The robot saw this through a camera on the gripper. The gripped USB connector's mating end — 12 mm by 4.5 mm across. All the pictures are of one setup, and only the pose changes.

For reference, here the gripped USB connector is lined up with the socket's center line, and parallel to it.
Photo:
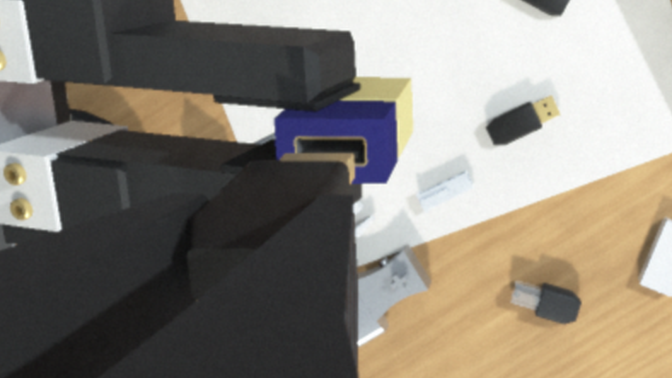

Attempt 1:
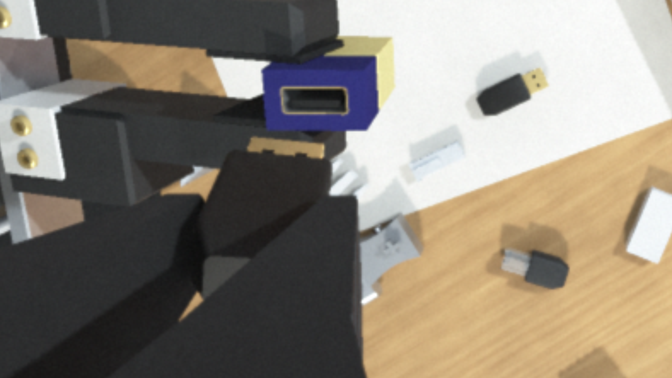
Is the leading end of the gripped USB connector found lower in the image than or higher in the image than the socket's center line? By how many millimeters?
Lower, 3.1 mm

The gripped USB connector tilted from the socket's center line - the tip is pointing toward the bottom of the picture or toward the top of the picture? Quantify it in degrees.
Up, 4°

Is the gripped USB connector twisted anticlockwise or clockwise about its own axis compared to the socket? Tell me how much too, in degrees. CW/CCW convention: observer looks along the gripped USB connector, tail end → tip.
Clockwise, 10°

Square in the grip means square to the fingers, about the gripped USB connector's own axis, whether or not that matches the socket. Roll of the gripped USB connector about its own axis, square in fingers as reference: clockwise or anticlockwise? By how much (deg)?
Clockwise, 10°

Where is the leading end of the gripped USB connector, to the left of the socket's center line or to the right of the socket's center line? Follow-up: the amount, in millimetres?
Right, 0.7 mm

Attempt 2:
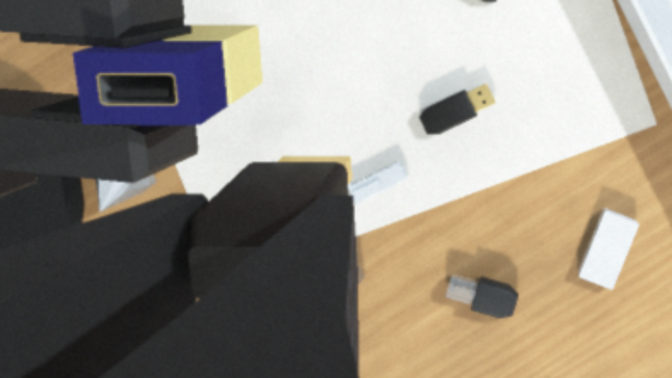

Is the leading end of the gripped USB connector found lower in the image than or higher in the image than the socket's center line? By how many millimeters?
Lower, 14.1 mm

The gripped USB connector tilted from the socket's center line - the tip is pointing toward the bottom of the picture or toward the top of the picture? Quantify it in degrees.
0°

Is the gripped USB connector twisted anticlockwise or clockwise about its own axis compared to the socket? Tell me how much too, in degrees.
0°

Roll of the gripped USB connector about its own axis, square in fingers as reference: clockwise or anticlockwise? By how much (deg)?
0°

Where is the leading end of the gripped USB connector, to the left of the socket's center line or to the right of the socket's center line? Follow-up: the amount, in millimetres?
Right, 29.6 mm

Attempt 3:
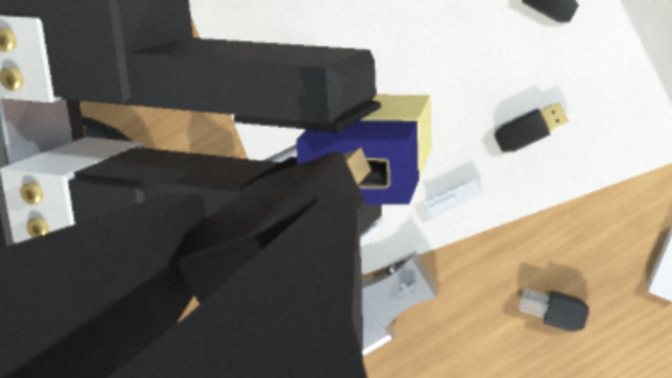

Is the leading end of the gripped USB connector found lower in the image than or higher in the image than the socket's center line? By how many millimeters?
Higher, 2.4 mm

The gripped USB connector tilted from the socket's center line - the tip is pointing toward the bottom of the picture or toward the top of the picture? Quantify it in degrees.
Down, 2°

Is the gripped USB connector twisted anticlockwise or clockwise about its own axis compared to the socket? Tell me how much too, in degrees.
Anticlockwise, 22°

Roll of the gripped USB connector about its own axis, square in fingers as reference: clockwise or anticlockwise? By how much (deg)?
Anticlockwise, 22°

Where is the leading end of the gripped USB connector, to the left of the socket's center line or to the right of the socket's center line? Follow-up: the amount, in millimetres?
Left, 1.8 mm

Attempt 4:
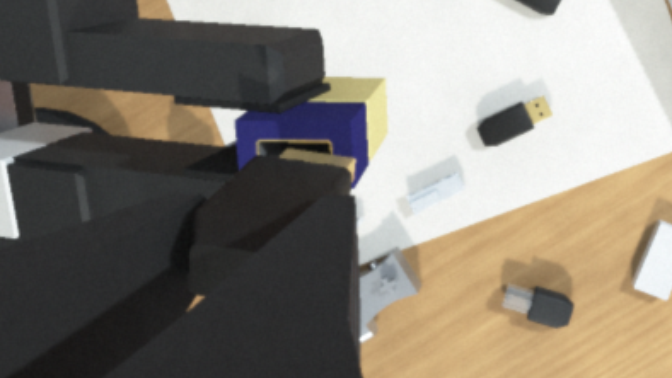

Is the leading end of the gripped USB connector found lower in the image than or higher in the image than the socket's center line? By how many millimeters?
Lower, 1.6 mm

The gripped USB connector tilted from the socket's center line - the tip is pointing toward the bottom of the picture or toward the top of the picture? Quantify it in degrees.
0°

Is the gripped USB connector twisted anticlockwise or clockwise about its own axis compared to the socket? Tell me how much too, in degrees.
Clockwise, 8°

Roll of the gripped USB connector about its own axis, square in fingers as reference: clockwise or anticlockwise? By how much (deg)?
Clockwise, 8°

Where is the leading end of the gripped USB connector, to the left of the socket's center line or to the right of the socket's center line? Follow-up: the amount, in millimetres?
Right, 4.5 mm

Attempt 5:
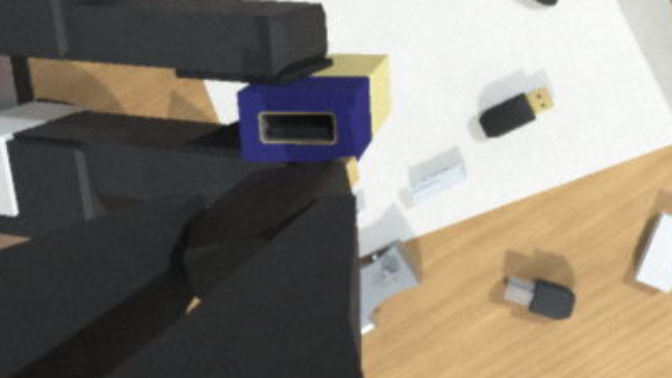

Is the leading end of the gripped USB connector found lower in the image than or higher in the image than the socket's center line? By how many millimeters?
Lower, 8.1 mm

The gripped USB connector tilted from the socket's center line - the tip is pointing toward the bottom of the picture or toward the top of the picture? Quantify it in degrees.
Down, 3°

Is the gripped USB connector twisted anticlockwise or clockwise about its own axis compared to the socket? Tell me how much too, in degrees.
Anticlockwise, 10°

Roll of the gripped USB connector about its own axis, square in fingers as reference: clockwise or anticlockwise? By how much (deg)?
Anticlockwise, 10°

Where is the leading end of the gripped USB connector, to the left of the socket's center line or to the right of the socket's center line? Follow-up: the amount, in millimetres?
Right, 4.1 mm

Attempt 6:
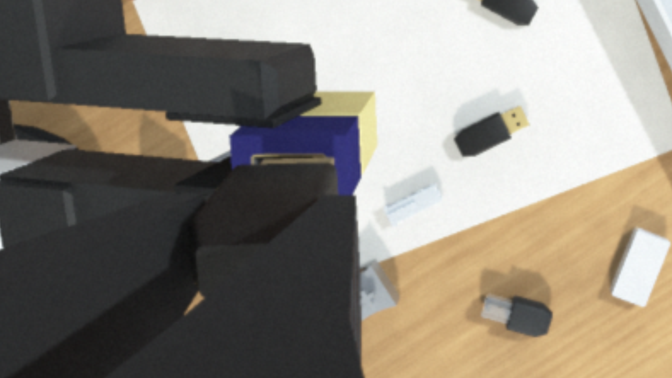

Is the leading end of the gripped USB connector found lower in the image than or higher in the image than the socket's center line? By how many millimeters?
Higher, 0.3 mm

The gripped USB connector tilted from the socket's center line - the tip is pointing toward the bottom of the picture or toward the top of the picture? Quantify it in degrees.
Down, 1°

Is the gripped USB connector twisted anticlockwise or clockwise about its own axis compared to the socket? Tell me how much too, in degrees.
0°

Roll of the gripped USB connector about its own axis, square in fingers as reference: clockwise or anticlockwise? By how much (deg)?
0°

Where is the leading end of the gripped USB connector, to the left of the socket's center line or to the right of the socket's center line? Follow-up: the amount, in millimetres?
Right, 2.0 mm
